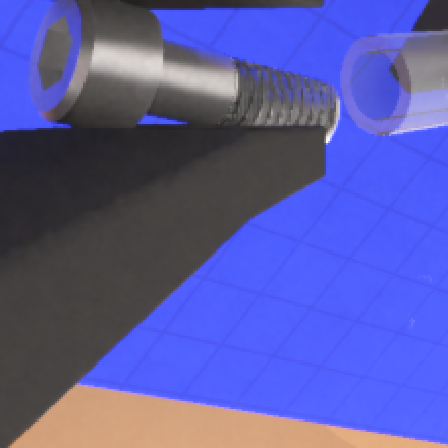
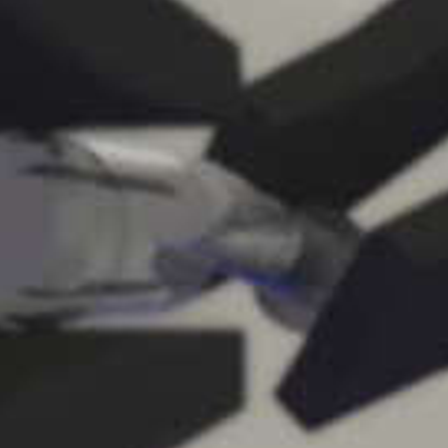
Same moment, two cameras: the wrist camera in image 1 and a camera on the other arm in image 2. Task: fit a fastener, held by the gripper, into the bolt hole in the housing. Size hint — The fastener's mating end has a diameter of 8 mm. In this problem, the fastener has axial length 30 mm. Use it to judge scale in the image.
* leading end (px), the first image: (319, 115)
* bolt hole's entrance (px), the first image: (375, 85)
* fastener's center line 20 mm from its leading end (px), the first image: (157, 77)
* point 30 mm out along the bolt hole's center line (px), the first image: (151, 112)
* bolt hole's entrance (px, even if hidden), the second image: (141, 235)
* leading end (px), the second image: (184, 202)
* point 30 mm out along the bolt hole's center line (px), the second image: (267, 241)
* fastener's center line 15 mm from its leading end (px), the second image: (270, 247)
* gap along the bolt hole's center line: 10.3 mm
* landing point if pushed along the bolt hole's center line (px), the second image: (133, 196)
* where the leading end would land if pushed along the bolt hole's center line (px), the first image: (386, 105)

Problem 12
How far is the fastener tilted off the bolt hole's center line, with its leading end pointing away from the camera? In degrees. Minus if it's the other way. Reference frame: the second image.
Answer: 12

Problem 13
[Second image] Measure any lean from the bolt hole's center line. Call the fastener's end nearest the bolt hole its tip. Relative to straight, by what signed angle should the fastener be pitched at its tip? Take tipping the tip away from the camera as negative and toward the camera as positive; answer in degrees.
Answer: +12°

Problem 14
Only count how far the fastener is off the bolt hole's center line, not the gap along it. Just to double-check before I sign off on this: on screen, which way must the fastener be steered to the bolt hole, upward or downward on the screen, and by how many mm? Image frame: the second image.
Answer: Downward, 2.9 mm

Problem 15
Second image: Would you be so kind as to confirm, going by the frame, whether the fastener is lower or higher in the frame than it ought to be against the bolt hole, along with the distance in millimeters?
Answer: Higher, 2.9 mm

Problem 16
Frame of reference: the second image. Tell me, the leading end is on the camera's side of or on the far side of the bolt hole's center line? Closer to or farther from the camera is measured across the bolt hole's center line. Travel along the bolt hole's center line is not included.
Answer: far side

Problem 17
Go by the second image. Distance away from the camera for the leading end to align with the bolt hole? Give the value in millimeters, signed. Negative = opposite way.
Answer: -0.9

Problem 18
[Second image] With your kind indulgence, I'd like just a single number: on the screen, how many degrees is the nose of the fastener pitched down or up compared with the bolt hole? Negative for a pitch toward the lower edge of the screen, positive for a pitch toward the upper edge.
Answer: +13°
